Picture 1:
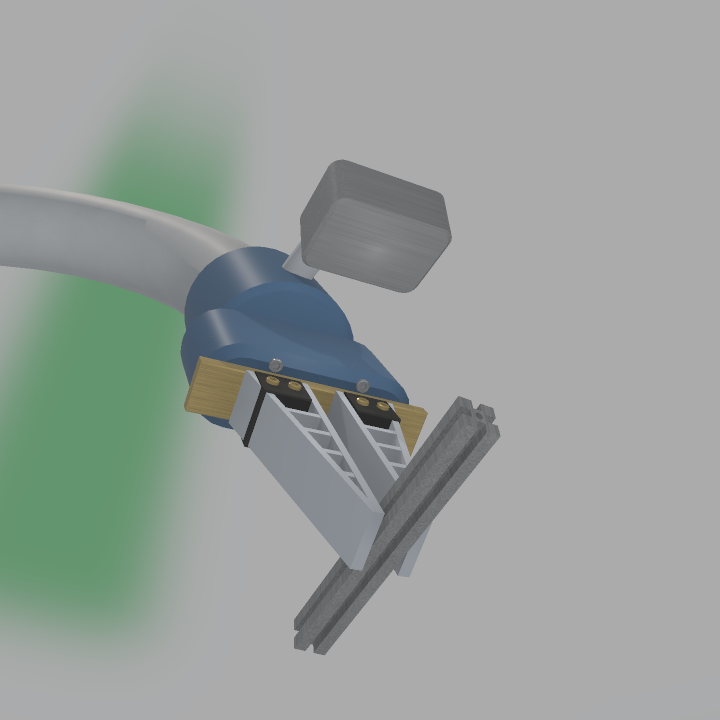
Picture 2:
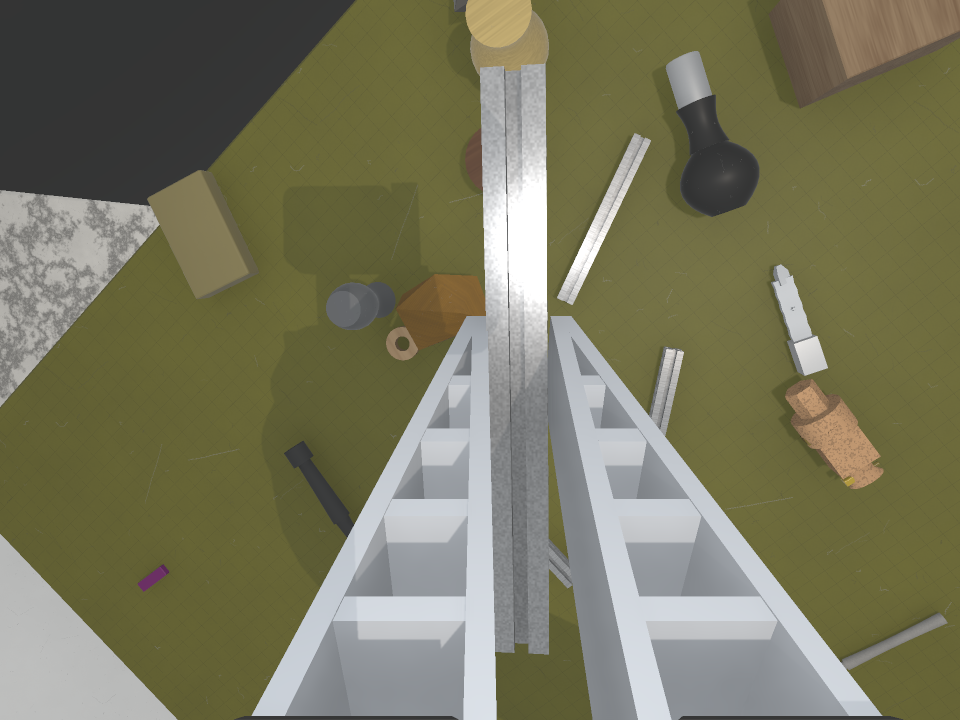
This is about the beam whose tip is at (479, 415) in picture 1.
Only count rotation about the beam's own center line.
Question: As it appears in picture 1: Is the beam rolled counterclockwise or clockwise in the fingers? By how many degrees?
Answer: Clockwise, 6°
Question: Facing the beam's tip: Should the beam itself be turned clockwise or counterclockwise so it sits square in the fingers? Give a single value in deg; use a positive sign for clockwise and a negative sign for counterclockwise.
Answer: -6
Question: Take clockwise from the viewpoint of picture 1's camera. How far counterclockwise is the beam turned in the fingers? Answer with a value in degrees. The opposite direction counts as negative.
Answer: -6
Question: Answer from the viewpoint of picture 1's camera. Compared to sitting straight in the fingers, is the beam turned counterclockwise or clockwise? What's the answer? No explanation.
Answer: Clockwise
